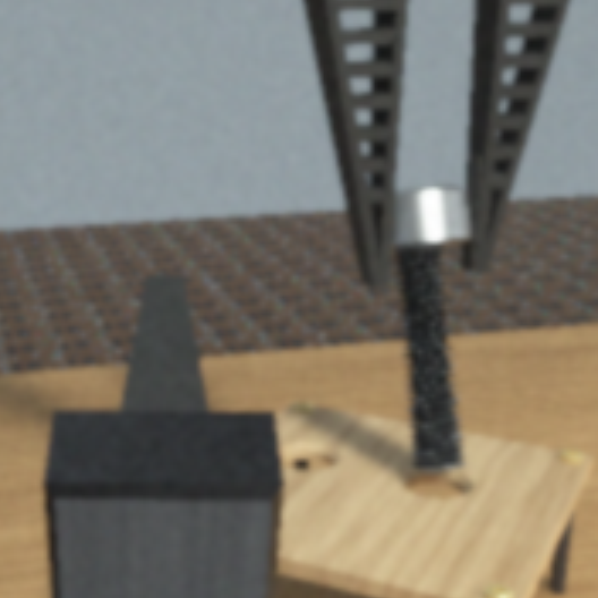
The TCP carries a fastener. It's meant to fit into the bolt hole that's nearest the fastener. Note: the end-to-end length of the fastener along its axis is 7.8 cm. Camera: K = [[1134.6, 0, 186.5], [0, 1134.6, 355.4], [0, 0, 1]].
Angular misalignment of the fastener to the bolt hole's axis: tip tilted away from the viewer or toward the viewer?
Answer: Toward

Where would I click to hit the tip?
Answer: (439, 468)

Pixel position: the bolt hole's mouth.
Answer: (435, 482)

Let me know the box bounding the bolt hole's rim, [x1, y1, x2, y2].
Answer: [405, 469, 466, 495]

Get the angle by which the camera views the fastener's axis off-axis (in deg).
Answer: 83°

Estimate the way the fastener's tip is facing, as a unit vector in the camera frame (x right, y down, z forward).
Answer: [0.10, 0.99, 0.00]

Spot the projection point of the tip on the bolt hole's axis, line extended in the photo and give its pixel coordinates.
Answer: (436, 468)

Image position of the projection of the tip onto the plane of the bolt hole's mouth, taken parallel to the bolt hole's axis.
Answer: (438, 481)
